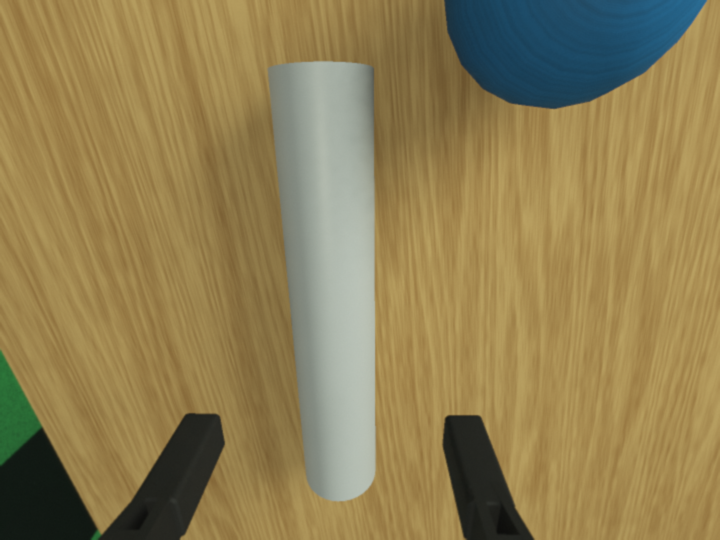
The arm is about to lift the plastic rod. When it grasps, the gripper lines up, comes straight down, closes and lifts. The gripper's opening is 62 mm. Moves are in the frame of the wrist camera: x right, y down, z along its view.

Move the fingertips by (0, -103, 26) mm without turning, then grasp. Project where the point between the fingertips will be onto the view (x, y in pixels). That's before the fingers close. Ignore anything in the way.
(336, 104)

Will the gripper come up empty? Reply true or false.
false

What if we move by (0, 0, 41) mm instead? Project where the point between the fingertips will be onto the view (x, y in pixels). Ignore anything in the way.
(340, 386)

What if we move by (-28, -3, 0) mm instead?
(232, 421)

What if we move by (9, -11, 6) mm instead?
(363, 384)

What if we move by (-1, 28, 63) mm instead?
(339, 433)

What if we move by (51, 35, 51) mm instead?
(464, 462)

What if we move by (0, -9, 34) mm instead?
(338, 365)

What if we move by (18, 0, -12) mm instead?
(399, 448)
